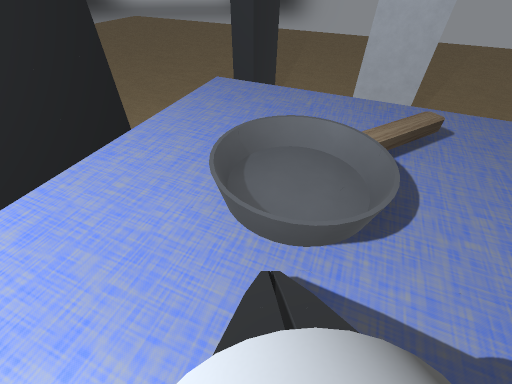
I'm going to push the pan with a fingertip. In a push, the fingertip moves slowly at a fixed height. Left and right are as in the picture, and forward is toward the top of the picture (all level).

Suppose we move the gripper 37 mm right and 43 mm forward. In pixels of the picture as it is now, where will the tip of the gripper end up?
(318, 223)

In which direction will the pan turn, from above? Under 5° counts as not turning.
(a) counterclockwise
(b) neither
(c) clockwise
a
